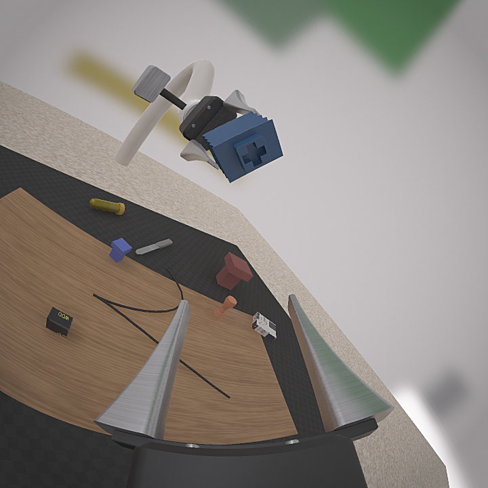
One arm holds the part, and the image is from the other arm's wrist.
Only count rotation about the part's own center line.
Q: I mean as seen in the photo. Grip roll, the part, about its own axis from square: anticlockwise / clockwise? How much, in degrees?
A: clockwise, 23°
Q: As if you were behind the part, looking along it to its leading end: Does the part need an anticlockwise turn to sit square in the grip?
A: no
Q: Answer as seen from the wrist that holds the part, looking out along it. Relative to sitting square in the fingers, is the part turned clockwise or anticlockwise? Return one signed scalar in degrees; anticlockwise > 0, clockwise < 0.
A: +23
